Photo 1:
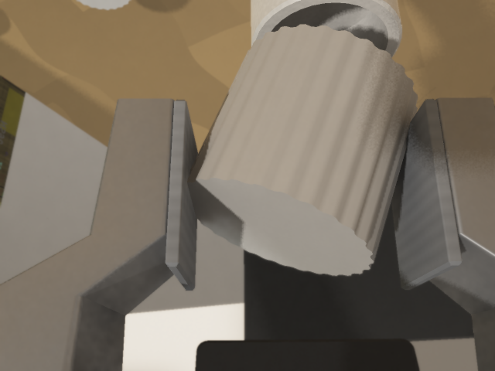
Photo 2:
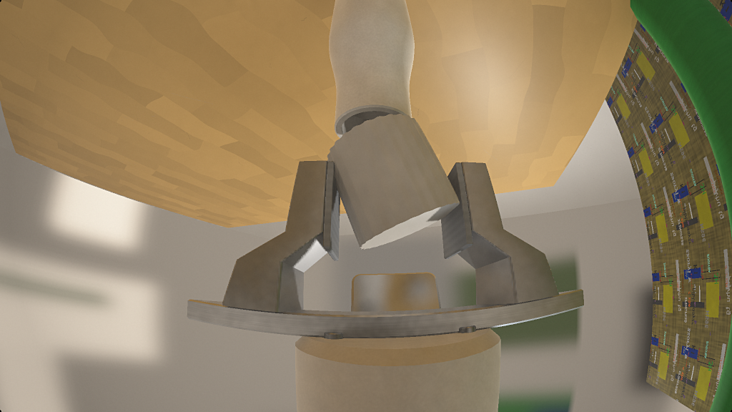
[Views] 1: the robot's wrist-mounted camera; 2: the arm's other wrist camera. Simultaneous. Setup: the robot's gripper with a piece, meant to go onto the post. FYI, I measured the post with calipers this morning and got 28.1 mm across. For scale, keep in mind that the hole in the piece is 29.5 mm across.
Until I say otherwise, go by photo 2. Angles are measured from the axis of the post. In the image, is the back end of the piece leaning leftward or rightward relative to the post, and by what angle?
Rightward, 21°
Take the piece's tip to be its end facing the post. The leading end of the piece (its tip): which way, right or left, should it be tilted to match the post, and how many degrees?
Right, 21°
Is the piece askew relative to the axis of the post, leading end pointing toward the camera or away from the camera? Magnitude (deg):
Toward, 1 degree
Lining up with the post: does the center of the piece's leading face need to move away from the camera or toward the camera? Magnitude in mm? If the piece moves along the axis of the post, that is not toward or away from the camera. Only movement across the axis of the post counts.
Away, 3 mm
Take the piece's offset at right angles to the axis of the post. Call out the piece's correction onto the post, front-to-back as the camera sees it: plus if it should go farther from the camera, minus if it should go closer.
+3 mm
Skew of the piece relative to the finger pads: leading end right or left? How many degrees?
Left, 21 degrees
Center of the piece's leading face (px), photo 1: (326, 91)
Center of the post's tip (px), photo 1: (325, 48)
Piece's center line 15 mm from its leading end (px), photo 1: (301, 157)
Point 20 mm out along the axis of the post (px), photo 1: (333, 140)
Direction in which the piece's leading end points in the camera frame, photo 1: [0.36, -0.85, 0.39]
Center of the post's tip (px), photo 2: (373, 130)
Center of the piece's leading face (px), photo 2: (374, 146)
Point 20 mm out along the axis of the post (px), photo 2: (374, 181)
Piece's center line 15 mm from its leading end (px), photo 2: (392, 185)
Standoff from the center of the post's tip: 8 mm
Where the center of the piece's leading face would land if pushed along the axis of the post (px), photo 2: (373, 126)
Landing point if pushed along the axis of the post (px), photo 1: (323, 57)
